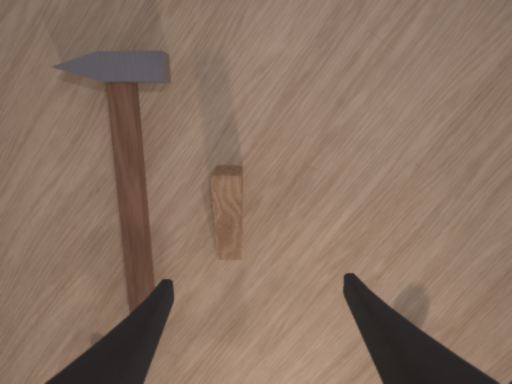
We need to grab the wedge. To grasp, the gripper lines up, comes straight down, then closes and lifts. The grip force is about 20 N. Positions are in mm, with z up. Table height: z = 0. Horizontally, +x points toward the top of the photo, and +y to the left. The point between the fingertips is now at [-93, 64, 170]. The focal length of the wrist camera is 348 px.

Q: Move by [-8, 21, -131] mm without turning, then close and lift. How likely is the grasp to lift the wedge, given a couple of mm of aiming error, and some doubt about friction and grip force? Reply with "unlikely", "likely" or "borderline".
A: unlikely
